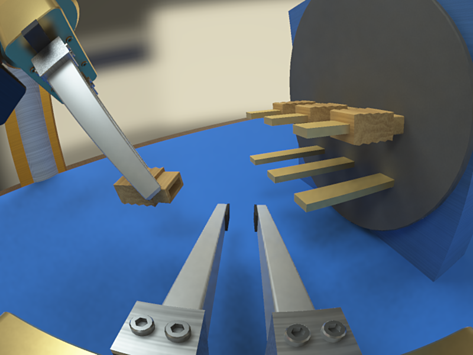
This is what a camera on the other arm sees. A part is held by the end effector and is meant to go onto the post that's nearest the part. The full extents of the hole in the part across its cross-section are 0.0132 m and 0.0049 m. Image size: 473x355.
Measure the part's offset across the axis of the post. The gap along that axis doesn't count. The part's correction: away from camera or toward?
Away from the camera.
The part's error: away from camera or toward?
Toward the camera.
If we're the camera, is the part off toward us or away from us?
toward us
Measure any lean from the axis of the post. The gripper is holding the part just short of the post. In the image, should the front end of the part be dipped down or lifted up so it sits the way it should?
up
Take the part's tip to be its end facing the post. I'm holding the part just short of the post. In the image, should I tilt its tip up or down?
Up
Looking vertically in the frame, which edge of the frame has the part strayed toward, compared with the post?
The top edge
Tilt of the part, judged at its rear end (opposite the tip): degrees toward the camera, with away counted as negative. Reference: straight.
-28°
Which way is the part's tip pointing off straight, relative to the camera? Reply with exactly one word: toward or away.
toward
